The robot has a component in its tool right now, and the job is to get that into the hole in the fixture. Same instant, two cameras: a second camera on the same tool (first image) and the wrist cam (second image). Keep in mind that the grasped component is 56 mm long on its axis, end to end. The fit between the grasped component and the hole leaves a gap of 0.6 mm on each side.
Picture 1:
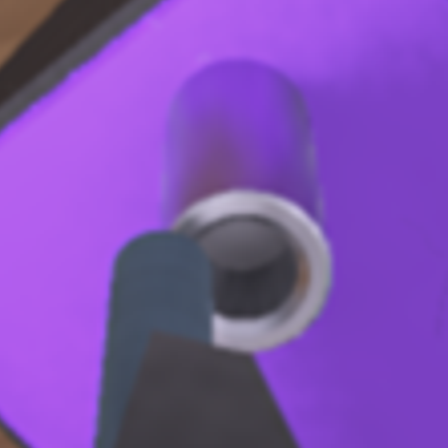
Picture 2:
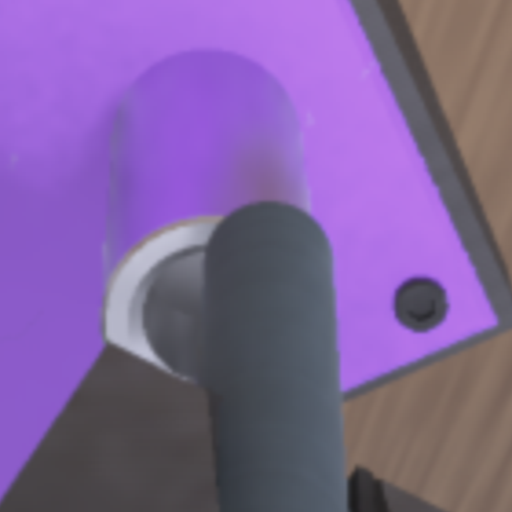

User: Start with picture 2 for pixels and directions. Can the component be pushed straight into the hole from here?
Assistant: No. Shift the component 4 mm left and 7 mm farther from the camera. Then slide it straight in.
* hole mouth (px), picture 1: [243, 276]
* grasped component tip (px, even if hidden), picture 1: [161, 270]
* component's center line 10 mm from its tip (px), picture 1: [159, 320]
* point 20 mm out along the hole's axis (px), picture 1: [247, 372]
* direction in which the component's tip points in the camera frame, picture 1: [-0.01, -0.52, 0.85]
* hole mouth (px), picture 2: [212, 323]
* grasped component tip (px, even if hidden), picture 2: [268, 256]
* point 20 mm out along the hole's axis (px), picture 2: [216, 438]
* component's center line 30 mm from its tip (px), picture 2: [268, 432]
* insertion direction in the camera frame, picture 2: [-0.04, -0.48, 0.88]
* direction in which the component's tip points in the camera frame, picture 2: [-0.01, -0.47, 0.88]
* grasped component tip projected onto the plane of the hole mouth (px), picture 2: [267, 236]
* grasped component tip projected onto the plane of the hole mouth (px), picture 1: [162, 253]
